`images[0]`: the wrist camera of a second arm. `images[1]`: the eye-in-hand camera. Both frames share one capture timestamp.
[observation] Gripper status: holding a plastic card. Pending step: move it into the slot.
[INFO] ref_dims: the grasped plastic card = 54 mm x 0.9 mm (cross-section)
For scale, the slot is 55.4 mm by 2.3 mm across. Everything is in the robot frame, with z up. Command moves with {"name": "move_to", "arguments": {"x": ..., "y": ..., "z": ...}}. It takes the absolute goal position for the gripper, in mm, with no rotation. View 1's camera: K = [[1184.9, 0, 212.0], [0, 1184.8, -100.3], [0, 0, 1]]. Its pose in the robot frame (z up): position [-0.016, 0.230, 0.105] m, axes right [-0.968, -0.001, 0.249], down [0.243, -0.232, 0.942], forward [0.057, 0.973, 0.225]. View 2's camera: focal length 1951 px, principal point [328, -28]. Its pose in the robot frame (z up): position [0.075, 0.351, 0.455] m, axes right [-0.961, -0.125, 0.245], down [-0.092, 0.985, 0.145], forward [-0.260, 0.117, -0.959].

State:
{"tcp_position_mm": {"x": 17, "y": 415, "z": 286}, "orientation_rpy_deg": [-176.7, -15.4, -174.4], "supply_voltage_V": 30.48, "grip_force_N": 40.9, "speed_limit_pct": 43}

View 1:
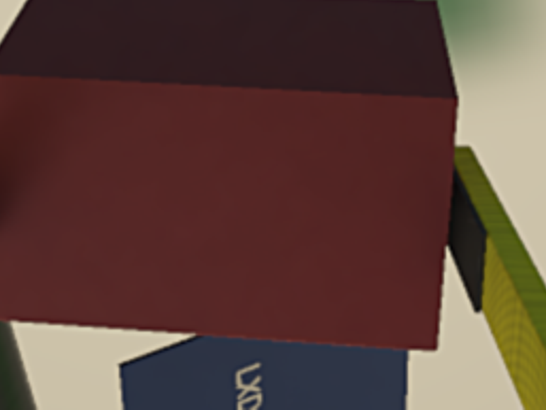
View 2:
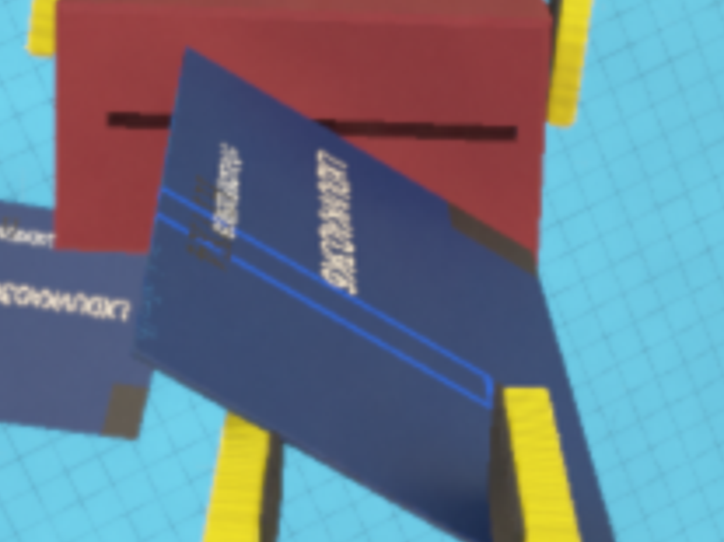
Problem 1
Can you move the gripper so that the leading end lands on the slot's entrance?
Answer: {"name": "move_to", "arguments": {"x": 22, "y": 414, "z": 278}}

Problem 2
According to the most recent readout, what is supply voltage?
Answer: 30.48 V
